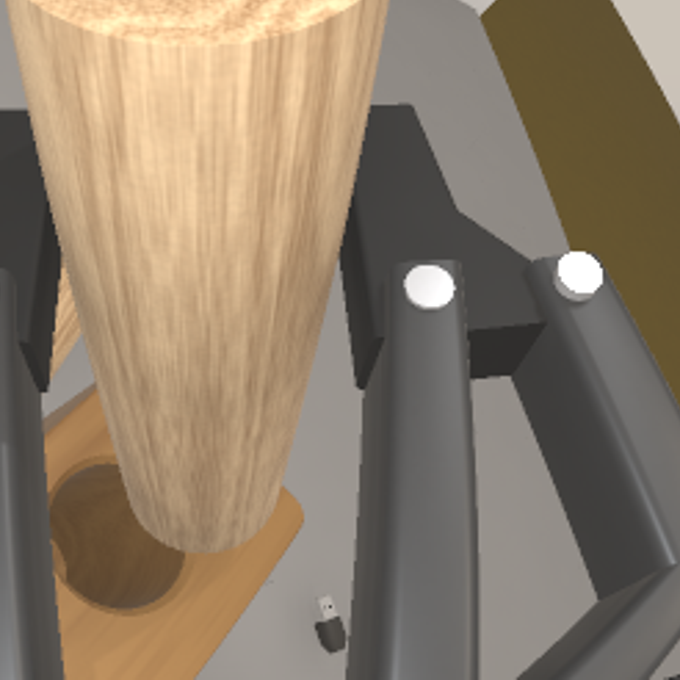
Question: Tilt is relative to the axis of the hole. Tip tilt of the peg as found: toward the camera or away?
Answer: As found, the tip is tilted 30° away from the camera.

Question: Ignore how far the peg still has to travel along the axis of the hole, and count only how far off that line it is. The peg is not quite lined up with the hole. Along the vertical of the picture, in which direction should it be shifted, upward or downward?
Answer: Downward

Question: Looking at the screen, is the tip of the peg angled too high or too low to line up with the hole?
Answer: Too low

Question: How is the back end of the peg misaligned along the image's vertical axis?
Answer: Tilted up

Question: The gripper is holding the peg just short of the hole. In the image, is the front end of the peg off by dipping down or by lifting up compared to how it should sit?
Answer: down

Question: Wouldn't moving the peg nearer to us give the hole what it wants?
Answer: Yes
